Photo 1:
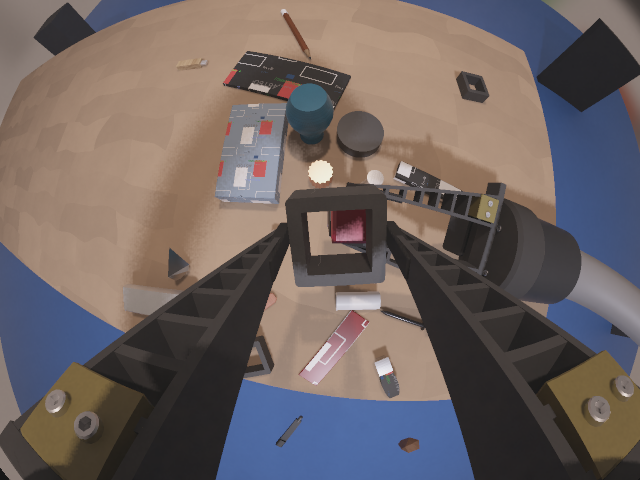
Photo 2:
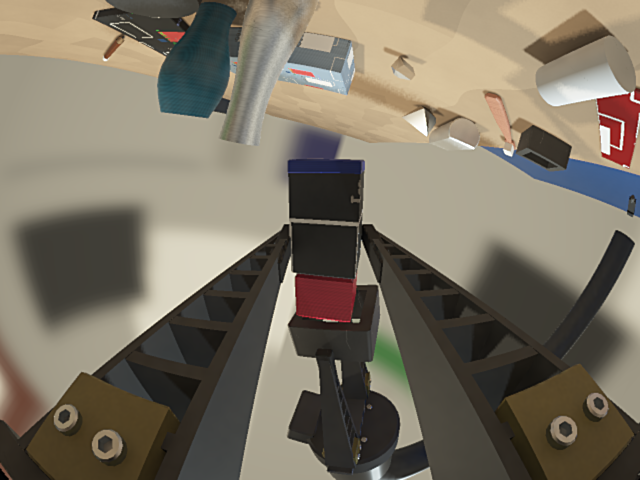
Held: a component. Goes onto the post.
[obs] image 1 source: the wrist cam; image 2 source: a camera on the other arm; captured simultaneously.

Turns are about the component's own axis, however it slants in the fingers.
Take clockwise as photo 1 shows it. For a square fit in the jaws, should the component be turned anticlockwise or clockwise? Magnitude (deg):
2 deg clockwise
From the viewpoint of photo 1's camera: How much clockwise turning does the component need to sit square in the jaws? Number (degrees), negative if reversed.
2
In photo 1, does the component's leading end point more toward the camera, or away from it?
away
